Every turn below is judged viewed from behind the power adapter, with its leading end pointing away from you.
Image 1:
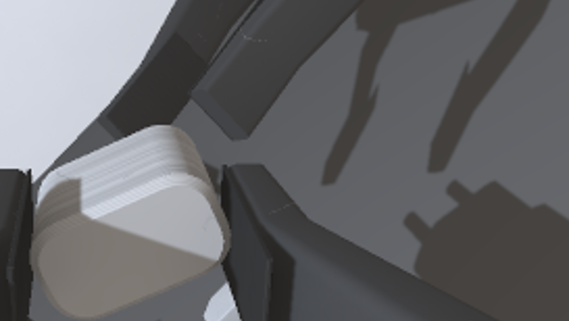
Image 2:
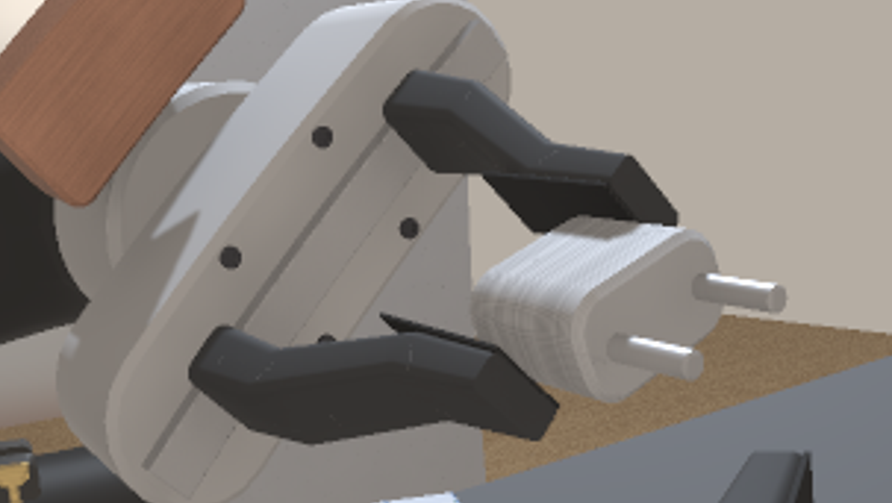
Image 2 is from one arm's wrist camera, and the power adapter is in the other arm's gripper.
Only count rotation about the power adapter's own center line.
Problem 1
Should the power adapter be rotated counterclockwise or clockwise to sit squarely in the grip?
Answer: Clockwise
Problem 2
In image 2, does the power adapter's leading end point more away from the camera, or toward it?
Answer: Toward
